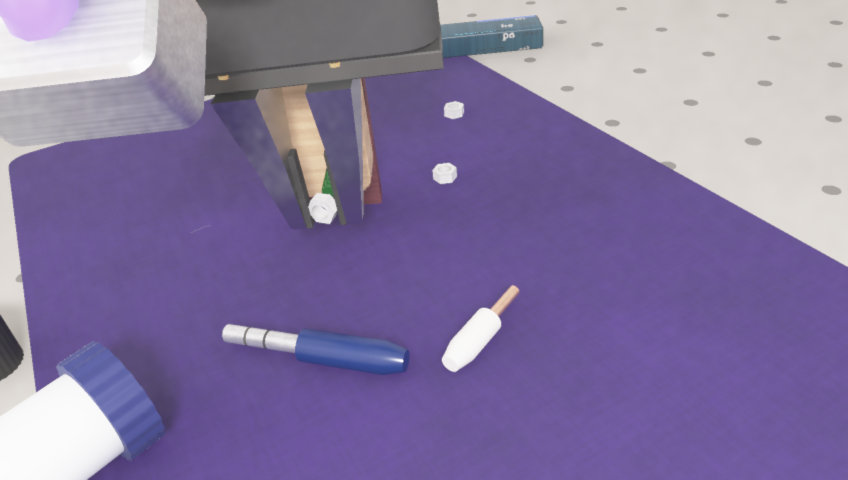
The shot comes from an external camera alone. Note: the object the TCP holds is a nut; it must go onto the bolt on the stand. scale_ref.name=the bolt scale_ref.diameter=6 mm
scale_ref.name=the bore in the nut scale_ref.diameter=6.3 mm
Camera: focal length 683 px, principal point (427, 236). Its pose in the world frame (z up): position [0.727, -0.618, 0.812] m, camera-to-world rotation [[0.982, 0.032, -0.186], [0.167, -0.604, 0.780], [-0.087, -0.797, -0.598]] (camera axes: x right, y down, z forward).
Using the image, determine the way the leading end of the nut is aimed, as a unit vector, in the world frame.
[0.20, 0.98, 0.04]
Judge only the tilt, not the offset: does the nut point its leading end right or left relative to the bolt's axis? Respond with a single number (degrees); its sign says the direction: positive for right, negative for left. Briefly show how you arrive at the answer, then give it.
Leading end at (326, 204)
10 mm back along its center line: (313, 220)
If it were straight, that would be at (323, 220)
The difference has a component of 9.4 px left
At about 2.86 px/mm, that's 9.4 / 2.86 = 3.3 mm
Its tail end leans asin(3.3 / 10) = 19° that way, so its leading end points right
Answer: 19
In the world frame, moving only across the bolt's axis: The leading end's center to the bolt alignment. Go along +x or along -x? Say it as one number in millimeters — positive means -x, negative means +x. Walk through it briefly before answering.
Move right ≈ -0.1 mm, along [0.93, 0.16, -0.33]
Move farther from the camera ≈ 0.0 mm, along [-0.33, -0.06, -0.94]
x: -0.1 × 0.93 + 0.0 × -0.33 = -0.1 mm
Answer: 0.1
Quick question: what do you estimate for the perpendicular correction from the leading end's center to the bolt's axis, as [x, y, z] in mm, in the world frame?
[-0.1, 0.0, 0.0]
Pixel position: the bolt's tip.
(329, 192)
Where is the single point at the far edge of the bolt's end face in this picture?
(327, 198)
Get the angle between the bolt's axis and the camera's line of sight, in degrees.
34°
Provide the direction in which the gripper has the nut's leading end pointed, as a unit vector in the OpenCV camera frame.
[0.36, -0.62, 0.70]
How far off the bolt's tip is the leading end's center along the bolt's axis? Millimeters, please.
7.8 mm
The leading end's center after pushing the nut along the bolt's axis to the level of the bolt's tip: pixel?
(329, 192)
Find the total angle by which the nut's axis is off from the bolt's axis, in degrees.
22°
